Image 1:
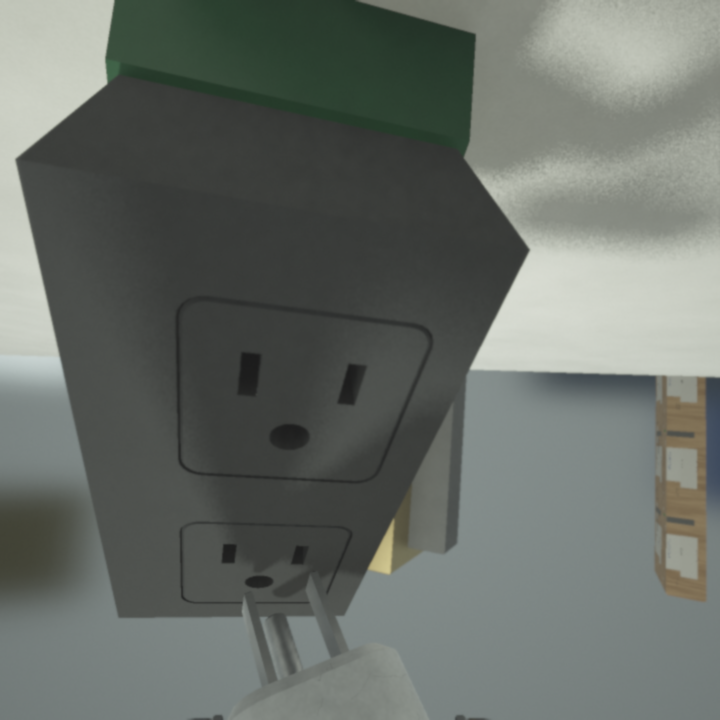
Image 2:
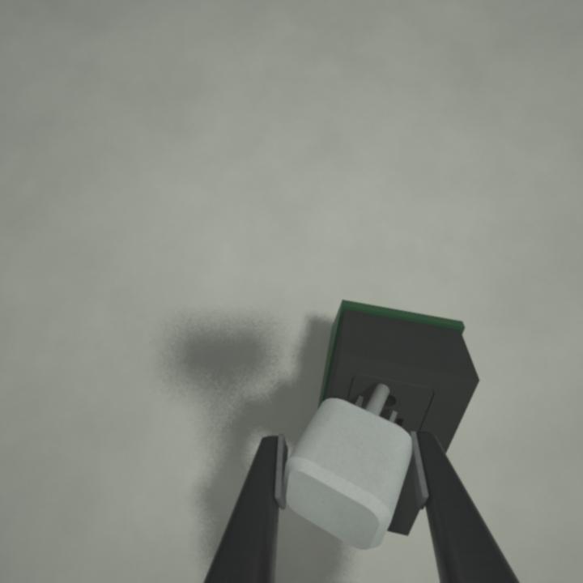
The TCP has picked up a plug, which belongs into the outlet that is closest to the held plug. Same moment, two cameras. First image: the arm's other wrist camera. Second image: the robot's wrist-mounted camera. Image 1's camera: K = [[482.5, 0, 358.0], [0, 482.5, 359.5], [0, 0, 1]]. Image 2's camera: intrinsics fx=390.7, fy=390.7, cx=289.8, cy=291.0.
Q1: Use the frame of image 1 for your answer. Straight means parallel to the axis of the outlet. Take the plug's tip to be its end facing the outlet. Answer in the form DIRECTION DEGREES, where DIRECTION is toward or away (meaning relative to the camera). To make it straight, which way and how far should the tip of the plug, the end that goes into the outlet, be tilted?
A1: toward 4
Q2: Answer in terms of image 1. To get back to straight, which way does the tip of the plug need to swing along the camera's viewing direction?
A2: Toward the camera
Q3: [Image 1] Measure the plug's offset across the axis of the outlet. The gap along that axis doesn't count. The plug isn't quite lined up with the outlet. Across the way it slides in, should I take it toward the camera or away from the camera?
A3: toward
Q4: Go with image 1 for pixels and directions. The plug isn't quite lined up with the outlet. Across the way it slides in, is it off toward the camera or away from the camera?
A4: away
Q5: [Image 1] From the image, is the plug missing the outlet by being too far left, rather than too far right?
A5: No
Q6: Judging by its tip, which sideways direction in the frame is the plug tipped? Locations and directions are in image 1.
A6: Left
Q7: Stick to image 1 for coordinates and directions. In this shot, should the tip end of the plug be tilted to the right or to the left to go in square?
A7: It should be tilted to the right.
